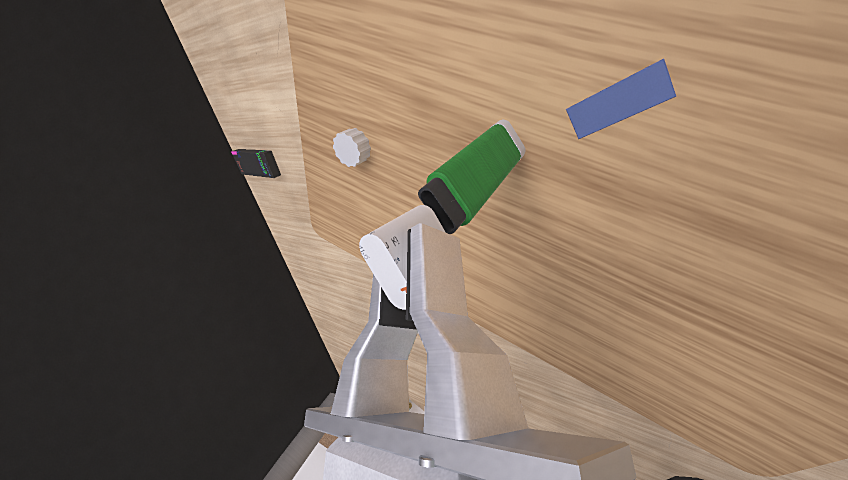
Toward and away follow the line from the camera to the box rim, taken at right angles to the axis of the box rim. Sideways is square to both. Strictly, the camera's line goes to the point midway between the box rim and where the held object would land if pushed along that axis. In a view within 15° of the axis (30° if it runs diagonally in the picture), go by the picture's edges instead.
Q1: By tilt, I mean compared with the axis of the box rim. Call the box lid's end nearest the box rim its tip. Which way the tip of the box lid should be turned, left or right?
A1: It should be turned to the left.
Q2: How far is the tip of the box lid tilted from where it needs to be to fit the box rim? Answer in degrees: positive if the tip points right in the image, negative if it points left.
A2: +6°
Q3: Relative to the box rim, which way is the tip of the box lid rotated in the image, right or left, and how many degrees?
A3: Right, 6 degrees
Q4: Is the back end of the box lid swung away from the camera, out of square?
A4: No
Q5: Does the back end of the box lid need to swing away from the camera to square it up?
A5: Yes
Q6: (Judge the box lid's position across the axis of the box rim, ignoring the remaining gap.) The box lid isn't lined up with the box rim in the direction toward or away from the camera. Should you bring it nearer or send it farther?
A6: Nearer
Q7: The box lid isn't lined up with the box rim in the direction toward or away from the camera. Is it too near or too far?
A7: Too far
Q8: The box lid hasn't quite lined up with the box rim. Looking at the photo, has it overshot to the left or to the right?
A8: It has overshot to the right.
